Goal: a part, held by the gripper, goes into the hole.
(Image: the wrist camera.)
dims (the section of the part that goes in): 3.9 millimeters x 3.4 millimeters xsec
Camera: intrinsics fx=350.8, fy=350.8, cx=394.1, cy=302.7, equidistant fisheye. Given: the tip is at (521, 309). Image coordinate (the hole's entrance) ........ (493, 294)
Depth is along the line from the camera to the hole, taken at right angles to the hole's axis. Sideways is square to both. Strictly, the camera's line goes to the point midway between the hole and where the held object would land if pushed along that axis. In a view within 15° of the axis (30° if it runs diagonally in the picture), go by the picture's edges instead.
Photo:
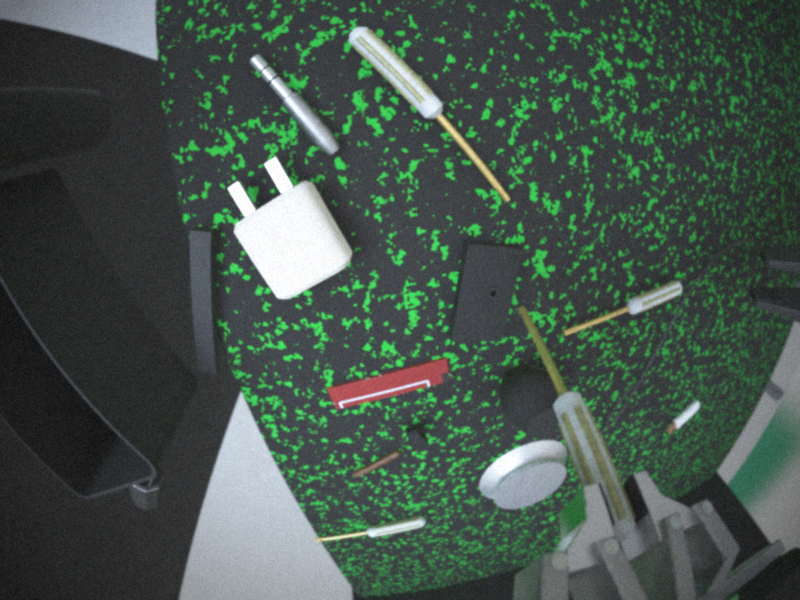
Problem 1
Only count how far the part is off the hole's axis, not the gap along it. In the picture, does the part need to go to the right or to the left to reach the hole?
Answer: It needs to go to the left.

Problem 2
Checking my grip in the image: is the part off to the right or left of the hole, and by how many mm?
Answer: Right, 6.1 mm

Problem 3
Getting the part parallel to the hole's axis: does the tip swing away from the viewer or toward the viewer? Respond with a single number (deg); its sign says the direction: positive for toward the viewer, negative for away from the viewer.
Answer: -2

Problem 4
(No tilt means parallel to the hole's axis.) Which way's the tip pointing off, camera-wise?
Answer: Toward the camera.

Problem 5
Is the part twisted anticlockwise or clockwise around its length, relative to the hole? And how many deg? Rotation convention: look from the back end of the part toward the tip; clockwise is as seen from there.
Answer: Hard to tell from this view: probably between 1 degree clockwise and 41 degrees anticlockwise. I'd look again from closer, or from another side.

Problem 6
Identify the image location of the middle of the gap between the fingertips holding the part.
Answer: (602, 494)

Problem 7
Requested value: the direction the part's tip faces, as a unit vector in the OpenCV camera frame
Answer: [-0.02, -0.56, 0.83]

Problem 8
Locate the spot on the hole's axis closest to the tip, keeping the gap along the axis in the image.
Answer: (513, 316)

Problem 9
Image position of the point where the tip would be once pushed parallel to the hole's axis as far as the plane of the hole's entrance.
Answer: (501, 286)
